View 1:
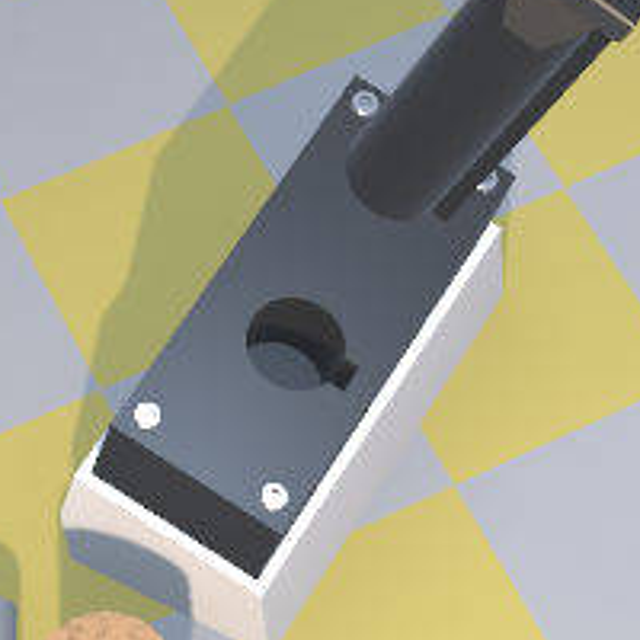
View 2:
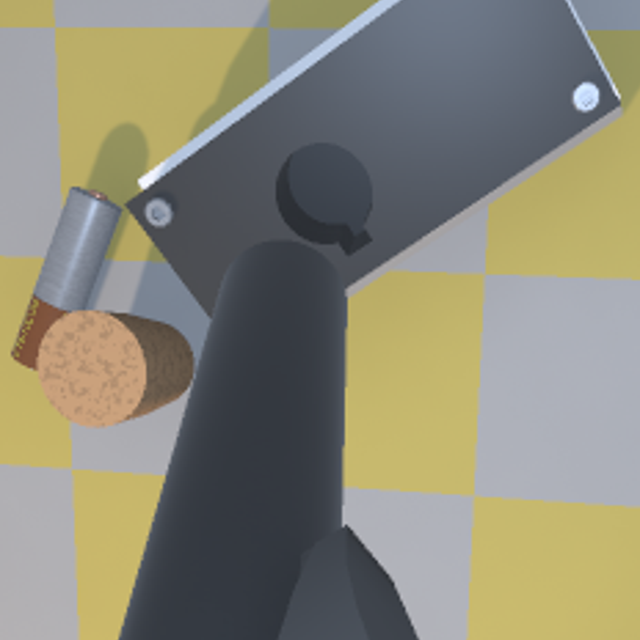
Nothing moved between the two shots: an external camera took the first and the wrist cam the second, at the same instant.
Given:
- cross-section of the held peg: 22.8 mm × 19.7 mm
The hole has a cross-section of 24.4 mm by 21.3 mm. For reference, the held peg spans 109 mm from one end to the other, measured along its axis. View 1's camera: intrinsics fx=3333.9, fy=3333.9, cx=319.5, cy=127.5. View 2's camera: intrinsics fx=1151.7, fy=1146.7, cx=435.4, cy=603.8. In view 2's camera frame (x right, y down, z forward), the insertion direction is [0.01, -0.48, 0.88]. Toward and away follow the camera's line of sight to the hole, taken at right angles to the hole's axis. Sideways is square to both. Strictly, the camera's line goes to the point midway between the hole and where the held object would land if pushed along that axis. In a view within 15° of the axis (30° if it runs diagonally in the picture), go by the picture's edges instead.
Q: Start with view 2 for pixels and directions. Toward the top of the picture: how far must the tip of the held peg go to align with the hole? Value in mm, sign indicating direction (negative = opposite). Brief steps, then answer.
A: Tip at x=283, y=303, hole at x=324, y=194
Gap along the axis ≈ 84.2 mm
Pushed straight in, it lands at x=330, y=207
Its miss has a component of 12.4 px toward the bottom of the picture
Scale that way ≈ 4.77 px/mm
Offset = 12.4 / 4.77 = 2.6 mm
Final answer: 2.6

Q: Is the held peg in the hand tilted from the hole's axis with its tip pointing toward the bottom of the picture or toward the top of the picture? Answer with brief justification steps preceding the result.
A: Tip at x=283, y=303
50 mm back along its center line: x=261, y=450
If it were straight, that would be at x=231, y=410
The difference has a component of 41.6 px toward the bottom of the picture
At about 8.04 px/mm, that's 41.6 / 8.04 = 5.2 mm
Its rear end leans asin(5.2 / 50) = 6° that way, so its tip points toward the top of the picture
Final answer: up

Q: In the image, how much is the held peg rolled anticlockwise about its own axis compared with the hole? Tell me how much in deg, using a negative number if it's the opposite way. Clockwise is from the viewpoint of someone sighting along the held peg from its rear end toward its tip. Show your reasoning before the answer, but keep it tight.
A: Across its tip, its midline runs from x=237, y=242 to x=327, y=360
Matched to the hole, that would run from x=237, y=242 to x=327, y=360
So it's rolled about 0°
Final answer: 0

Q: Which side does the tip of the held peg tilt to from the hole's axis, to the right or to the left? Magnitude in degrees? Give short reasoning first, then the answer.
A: Tip at x=283, y=303
50 mm back along its center line: x=261, y=450
If it were straight, that would be at x=231, y=410
The difference has a component of 26.0 px to the right
At about 8.46 px/mm, that's 26.0 / 8.46 = 3.1 mm
Its rear end leans asin(3.1 / 50) = 4° that way, so its tip points to the left
Final answer: 4 degrees left

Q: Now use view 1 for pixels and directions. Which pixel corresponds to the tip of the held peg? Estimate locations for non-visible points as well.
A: x=395, y=172

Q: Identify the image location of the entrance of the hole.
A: x=295, y=343

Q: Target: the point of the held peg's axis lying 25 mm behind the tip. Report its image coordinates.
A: x=440, y=120

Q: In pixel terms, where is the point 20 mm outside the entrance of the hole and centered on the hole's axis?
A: x=314, y=304

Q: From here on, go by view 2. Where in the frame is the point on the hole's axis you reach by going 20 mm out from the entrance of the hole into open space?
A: x=315, y=211

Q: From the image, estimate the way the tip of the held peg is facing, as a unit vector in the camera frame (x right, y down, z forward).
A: [-0.05, -0.57, 0.82]

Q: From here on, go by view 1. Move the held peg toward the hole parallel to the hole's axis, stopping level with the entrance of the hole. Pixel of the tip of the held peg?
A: x=306, y=352

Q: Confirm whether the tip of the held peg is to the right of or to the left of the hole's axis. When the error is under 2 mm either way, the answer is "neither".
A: right

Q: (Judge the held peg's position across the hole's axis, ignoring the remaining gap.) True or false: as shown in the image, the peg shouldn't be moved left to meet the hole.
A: False
